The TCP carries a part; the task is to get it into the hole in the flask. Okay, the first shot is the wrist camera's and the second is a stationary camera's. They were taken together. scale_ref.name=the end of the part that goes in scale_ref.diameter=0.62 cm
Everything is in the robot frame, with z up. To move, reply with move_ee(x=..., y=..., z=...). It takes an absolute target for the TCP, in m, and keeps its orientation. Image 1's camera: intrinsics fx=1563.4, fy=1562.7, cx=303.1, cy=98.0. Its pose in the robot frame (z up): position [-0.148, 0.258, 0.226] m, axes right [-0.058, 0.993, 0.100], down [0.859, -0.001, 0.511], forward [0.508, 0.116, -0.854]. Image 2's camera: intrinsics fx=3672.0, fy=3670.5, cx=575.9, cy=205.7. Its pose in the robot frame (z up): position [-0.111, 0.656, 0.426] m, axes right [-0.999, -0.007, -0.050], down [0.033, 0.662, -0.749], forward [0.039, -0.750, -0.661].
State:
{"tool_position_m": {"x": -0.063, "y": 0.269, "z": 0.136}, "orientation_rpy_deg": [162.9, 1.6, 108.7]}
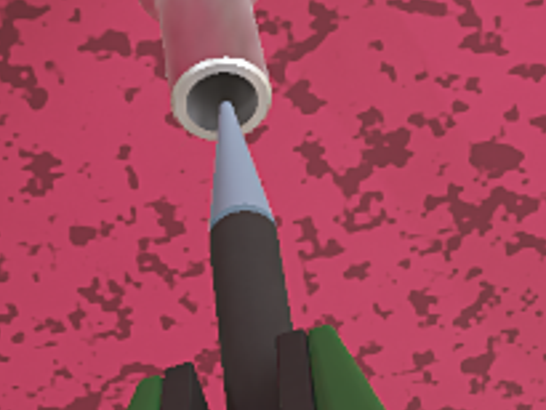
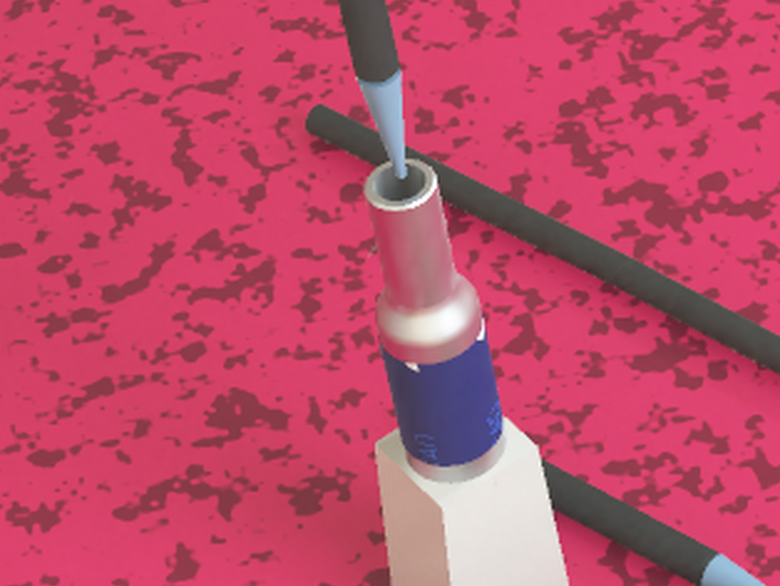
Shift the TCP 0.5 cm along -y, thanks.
move_ee(x=-0.063, y=0.264, z=0.136)
